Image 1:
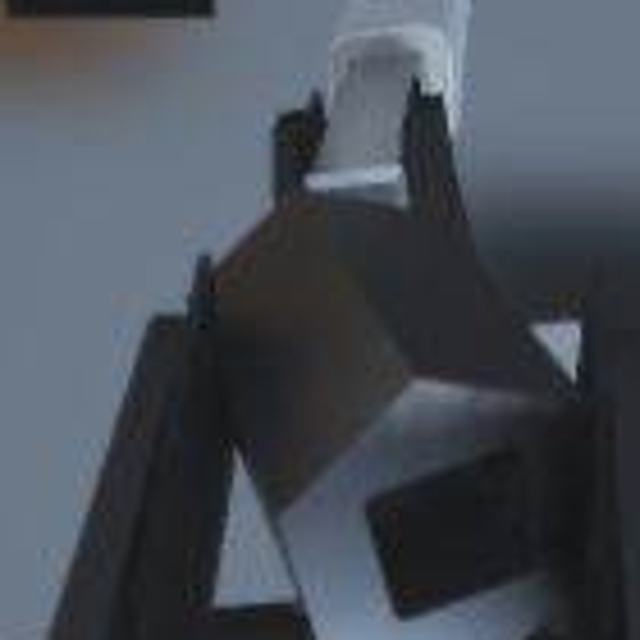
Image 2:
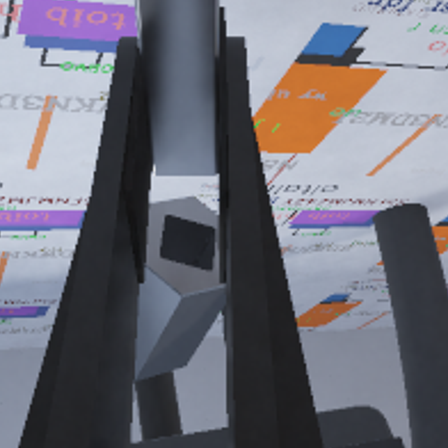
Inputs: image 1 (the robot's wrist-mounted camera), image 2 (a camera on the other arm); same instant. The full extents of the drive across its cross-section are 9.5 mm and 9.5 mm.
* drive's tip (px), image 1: (360, 222)
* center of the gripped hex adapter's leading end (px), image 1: (328, 318)
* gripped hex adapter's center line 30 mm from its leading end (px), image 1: (456, 535)
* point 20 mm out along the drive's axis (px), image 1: (340, 299)
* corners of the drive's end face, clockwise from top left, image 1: (311, 187), (395, 177), (407, 257), (325, 267)
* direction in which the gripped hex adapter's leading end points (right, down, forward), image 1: [-0.29, -0.49, 0.82]
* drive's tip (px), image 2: (185, 153)
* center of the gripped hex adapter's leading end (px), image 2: (188, 242)
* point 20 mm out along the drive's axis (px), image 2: (188, 224)
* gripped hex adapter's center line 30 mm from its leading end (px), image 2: (142, 329)
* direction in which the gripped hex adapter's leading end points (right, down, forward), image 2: [0.33, -0.71, -0.62]
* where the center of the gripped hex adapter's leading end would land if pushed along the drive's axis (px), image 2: (184, 141)
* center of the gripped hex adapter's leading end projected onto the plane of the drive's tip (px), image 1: (359, 199)
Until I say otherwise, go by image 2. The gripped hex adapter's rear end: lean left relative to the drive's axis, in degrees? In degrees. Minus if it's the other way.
20
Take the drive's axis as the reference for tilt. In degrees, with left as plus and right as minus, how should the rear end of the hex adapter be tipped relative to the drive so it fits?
-20°
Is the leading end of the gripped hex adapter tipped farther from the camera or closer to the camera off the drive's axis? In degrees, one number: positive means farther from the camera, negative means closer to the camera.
7
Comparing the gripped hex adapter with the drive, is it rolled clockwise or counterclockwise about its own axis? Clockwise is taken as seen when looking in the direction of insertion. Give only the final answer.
counterclockwise
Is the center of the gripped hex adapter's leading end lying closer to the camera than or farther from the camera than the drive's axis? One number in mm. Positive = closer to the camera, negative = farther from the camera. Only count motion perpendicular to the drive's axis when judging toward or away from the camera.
-2
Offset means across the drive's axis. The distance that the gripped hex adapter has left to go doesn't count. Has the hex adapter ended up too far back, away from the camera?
Yes
